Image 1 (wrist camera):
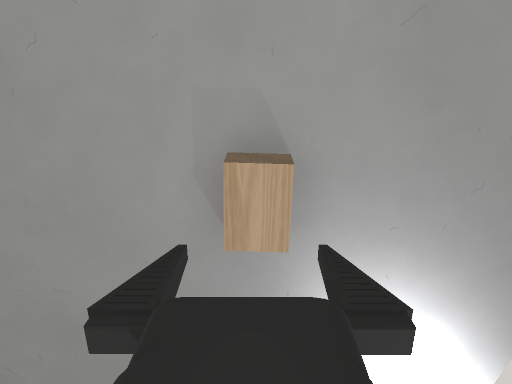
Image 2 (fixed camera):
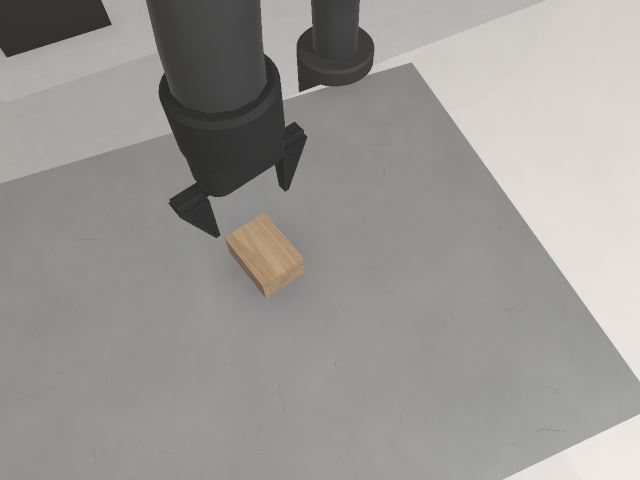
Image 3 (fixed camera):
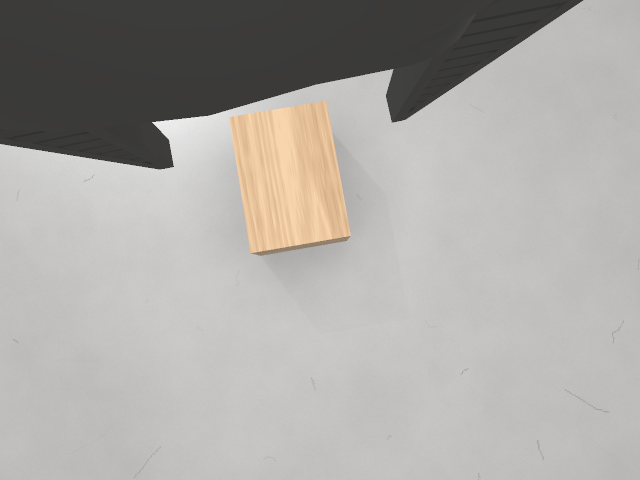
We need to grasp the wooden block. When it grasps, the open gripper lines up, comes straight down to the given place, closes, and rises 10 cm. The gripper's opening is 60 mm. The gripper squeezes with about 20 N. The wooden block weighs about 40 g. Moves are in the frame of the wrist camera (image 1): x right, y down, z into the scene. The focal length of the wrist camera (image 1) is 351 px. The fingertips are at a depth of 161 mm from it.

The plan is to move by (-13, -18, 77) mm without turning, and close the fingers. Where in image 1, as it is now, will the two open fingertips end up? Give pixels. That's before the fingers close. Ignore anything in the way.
(190, 206) and (278, 206)

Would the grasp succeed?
No.
